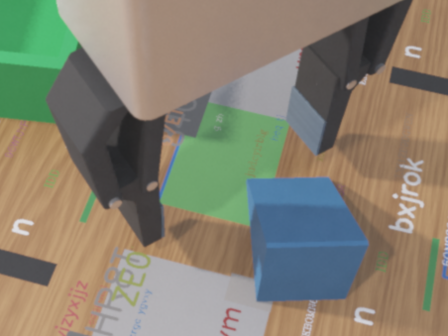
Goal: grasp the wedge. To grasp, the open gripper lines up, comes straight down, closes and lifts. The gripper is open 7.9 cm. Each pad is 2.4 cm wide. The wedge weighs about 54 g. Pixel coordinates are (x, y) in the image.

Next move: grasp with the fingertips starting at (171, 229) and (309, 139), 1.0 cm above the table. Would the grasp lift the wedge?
No
